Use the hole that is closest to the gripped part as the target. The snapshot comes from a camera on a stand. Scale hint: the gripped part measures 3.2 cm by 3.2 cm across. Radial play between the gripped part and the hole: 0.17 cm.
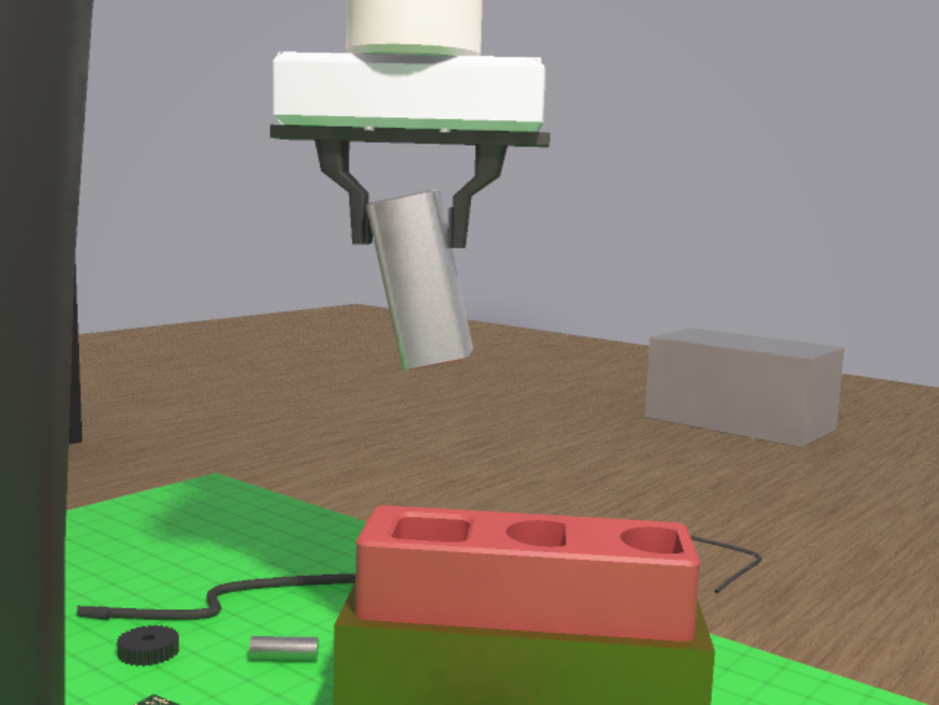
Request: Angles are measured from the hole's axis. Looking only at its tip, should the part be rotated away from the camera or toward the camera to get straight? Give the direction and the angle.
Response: Away from the camera, 2°

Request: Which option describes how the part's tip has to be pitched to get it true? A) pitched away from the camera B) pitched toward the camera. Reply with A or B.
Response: A

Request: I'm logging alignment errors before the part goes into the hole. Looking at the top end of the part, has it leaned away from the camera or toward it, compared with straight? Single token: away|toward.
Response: away

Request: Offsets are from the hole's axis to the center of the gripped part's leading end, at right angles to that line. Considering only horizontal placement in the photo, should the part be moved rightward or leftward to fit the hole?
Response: It should be moved leftward.

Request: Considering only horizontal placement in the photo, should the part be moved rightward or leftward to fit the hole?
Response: It should be moved leftward.

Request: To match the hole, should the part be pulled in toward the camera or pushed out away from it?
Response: Pulled in

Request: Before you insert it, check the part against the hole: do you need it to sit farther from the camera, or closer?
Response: Closer

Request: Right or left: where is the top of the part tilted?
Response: left

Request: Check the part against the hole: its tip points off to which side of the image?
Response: Right
